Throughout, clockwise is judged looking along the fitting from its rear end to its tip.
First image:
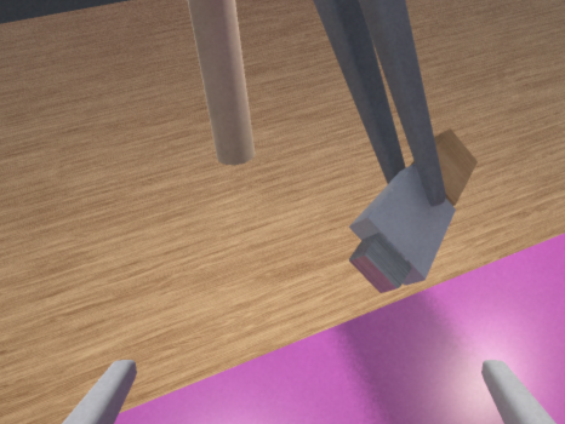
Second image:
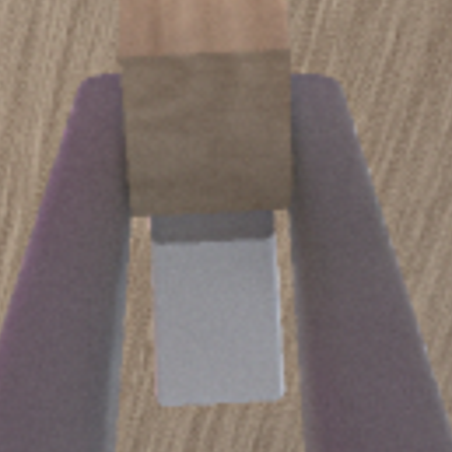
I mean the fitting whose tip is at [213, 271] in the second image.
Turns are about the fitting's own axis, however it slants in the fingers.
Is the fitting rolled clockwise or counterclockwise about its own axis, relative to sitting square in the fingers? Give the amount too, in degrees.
counterclockwise, 3 degrees
